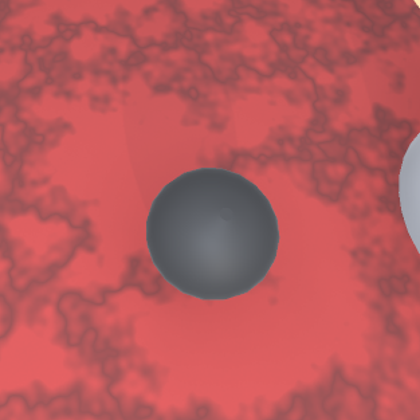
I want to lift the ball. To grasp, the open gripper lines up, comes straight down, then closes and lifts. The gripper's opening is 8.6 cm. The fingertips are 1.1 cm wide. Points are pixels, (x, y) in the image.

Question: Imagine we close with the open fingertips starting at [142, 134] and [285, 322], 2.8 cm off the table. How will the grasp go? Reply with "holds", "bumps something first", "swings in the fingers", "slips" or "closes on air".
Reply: holds
